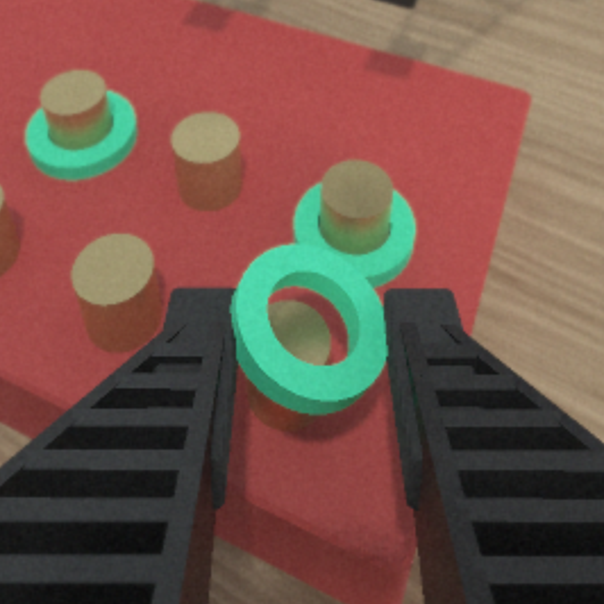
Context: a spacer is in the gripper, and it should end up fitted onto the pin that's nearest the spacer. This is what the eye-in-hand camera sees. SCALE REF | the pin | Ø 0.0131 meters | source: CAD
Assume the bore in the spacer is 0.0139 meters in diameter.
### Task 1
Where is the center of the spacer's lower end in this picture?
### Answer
[303, 331]
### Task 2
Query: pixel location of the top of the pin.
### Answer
[287, 340]
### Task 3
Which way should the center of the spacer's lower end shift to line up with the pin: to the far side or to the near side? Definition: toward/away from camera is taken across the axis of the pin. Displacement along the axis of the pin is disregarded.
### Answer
Far side
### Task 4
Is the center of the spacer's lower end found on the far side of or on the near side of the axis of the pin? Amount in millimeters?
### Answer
2 mm to the near side
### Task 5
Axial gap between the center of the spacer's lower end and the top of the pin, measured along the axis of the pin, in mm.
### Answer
6 mm
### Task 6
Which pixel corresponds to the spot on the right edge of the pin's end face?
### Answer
[330, 340]
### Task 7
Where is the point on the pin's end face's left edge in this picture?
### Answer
[243, 340]
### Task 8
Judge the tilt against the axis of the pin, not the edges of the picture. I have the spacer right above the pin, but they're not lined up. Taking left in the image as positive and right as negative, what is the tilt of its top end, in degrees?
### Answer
-19.5°
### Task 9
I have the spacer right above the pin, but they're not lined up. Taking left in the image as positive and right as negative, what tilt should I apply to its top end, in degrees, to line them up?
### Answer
19.5°
